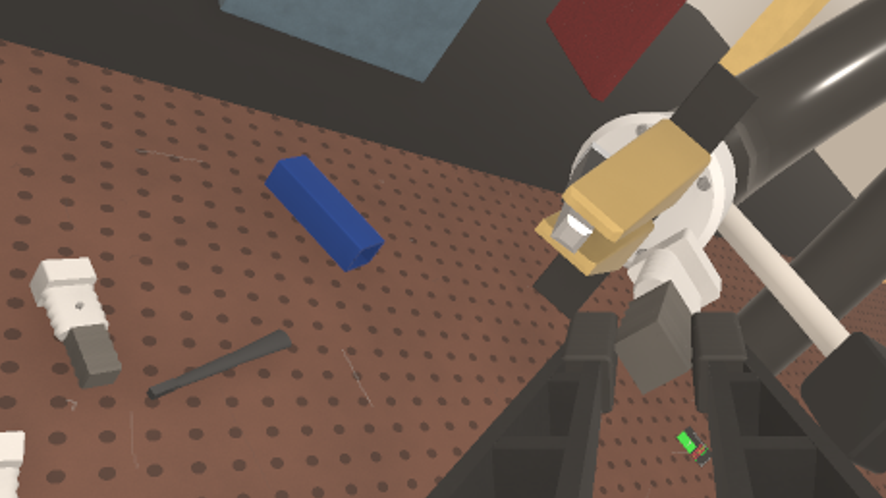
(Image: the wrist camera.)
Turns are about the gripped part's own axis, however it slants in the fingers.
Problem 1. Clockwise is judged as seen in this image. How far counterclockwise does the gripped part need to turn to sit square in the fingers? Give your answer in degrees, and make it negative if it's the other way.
-32
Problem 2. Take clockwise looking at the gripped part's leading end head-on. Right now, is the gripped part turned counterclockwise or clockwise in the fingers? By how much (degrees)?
32° clockwise
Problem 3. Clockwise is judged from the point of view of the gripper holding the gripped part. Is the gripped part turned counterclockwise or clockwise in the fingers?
counterclockwise
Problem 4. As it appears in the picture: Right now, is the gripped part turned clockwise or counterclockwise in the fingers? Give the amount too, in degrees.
32° counterclockwise
